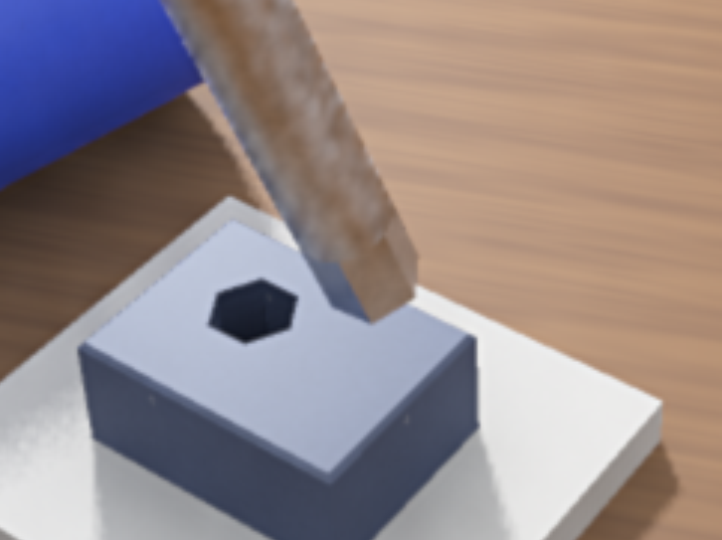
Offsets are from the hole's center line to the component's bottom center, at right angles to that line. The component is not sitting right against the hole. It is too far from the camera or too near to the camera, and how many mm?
Too near to the camera, by 10.5 mm.
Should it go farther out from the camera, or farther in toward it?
Farther out from the camera, 10.5 mm.
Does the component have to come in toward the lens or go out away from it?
out
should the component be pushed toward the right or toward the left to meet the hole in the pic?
toward the left
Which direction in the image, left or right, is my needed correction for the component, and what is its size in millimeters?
Left, 10.8 mm
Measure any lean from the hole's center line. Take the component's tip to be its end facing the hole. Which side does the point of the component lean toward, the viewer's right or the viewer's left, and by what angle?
The viewer's right, 15°
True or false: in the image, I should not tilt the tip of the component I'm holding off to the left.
False
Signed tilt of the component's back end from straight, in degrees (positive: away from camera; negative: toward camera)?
-13°
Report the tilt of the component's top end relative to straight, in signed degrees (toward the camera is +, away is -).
+13°
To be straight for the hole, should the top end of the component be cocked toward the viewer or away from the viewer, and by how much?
Away from the viewer, 13°
